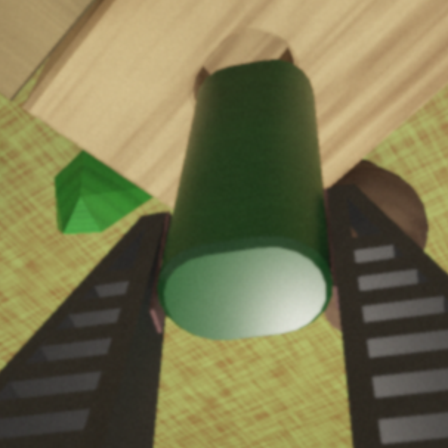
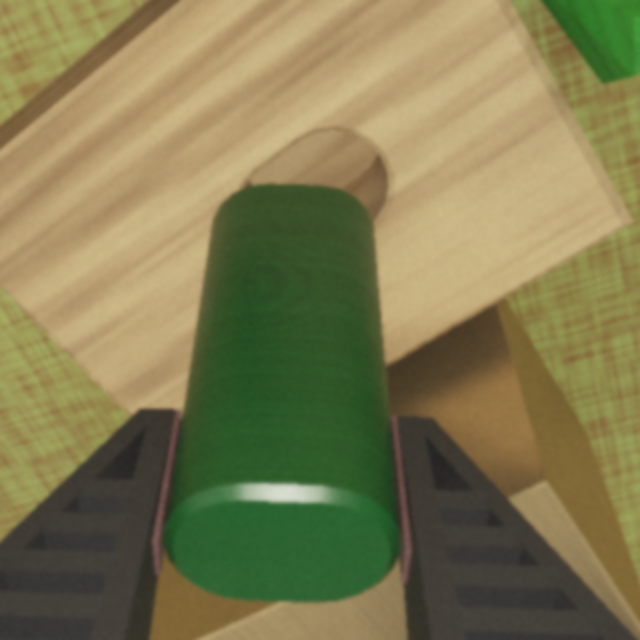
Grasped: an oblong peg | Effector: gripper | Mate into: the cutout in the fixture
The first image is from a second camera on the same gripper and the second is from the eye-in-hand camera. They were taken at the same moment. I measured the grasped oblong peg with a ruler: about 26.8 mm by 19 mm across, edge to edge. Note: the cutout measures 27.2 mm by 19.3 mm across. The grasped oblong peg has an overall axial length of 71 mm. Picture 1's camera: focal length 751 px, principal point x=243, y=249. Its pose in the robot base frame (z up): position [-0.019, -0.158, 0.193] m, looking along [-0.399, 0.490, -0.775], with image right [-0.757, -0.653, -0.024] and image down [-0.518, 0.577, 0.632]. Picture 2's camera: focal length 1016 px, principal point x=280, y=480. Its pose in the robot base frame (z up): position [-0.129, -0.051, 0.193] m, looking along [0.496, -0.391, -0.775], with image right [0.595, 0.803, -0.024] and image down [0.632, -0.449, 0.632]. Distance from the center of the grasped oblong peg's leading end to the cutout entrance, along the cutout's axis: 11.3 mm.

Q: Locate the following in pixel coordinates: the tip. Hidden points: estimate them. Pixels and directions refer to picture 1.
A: x=255, y=100
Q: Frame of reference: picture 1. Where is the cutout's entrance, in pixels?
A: x=243, y=82
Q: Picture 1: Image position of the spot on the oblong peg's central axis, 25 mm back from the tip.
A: x=252, y=152
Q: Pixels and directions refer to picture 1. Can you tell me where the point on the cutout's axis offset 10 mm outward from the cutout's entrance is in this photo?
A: x=242, y=102
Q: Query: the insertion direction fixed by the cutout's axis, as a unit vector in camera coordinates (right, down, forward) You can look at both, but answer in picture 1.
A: [0.02, -0.63, 0.78]
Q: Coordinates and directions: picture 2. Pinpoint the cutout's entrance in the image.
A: x=312, y=202
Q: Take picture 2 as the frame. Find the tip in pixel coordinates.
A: x=292, y=234
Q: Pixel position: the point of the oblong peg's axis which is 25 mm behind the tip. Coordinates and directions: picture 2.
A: x=289, y=322
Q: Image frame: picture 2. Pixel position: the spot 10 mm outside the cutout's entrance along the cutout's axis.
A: x=312, y=227
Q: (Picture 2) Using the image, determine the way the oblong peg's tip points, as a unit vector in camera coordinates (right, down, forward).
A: [0.03, -0.68, 0.73]
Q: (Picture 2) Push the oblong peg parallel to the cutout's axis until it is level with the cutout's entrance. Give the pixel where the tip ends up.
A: x=293, y=205
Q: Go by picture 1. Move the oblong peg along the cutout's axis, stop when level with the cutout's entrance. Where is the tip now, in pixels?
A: x=255, y=77
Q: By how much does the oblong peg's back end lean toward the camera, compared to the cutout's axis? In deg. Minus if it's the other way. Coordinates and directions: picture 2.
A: -4
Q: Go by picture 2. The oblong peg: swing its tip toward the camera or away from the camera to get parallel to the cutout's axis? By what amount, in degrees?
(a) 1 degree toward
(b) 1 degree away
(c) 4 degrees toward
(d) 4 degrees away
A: d
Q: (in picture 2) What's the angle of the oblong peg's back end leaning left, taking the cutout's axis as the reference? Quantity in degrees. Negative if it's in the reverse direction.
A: 0
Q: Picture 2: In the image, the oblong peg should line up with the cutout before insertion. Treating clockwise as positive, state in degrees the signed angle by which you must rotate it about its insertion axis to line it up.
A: -38°
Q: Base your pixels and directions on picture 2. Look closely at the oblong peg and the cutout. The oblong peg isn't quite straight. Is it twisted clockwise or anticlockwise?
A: clockwise
